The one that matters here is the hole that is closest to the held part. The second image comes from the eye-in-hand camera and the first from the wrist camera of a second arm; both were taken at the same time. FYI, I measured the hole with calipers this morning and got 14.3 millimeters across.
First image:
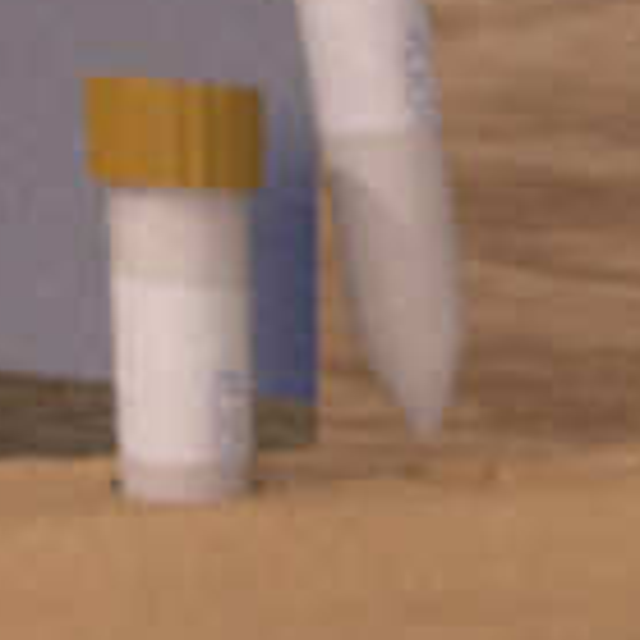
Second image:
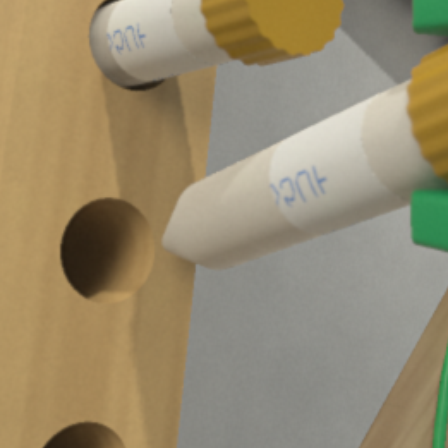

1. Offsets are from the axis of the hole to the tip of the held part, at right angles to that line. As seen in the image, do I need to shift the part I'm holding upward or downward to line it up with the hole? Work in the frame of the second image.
downward
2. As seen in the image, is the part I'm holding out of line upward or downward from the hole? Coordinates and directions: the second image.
upward
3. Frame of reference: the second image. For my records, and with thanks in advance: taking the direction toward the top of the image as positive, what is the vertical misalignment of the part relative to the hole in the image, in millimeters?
+1 mm
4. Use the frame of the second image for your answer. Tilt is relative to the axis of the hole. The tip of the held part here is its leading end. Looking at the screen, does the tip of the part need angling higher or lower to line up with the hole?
Higher
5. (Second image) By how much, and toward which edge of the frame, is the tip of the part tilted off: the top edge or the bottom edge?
12° toward the bottom edge
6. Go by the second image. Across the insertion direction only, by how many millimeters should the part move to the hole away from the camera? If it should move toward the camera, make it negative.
-8 mm
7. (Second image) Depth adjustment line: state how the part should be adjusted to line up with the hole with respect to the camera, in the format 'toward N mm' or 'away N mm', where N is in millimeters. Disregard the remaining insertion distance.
toward 8 mm
